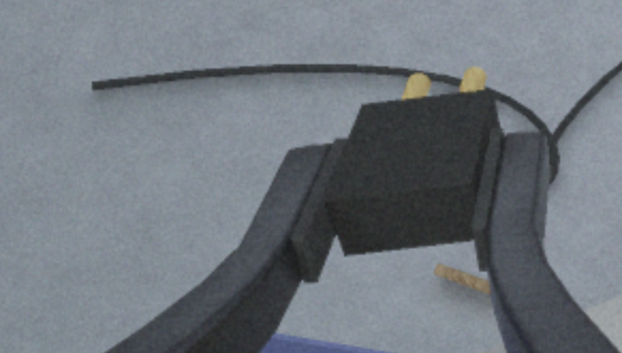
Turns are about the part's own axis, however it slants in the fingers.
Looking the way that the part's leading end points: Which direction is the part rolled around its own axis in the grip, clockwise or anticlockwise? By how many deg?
anticlockwise, 4 degrees

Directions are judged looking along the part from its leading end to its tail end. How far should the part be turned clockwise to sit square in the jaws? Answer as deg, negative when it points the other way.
-4

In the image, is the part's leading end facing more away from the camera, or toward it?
away
